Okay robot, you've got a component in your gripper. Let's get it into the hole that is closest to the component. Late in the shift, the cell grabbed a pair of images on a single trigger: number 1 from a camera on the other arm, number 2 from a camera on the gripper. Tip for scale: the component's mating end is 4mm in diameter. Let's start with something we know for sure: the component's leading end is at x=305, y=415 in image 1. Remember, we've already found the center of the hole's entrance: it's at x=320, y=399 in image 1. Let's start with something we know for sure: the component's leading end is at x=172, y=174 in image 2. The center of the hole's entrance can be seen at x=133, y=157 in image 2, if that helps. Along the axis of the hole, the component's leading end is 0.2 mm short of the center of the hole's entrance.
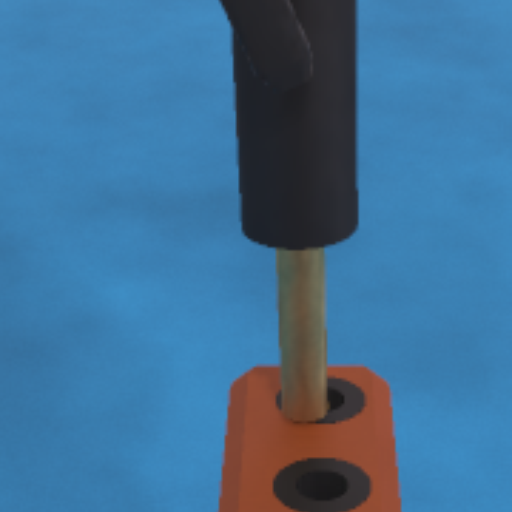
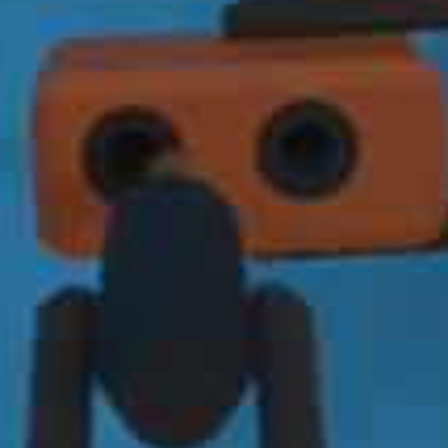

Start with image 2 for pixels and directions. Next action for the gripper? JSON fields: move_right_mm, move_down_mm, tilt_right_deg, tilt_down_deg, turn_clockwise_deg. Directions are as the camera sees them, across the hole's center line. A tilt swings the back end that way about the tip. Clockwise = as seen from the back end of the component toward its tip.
{"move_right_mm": -2.9, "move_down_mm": -1.3, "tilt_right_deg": 1, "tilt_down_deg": -1, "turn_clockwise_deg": 0}
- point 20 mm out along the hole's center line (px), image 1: x=321, y=191
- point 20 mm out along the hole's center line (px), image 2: x=132, y=223
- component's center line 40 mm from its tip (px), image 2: x=174, y=350
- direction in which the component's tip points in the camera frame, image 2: [0.03, -0.20, 0.98]
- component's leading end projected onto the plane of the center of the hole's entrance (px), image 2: x=172, y=174
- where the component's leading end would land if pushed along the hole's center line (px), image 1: x=305, y=417
